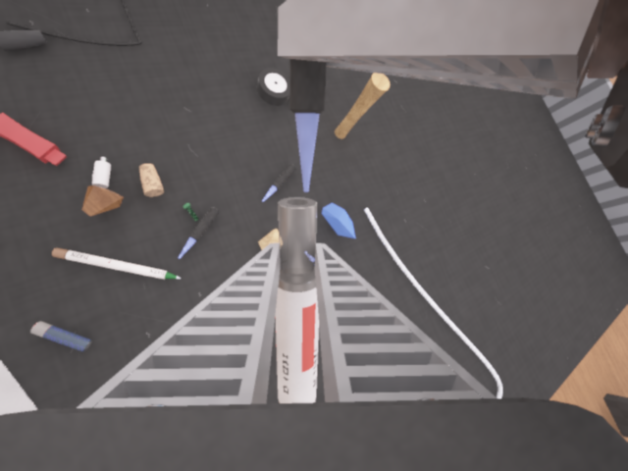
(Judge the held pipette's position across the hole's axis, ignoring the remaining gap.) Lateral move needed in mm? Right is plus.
-3 mm
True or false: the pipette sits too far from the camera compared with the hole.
False
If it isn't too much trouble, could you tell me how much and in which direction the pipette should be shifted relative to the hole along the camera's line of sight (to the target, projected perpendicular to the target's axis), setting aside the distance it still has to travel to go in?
3 mm away from the camera
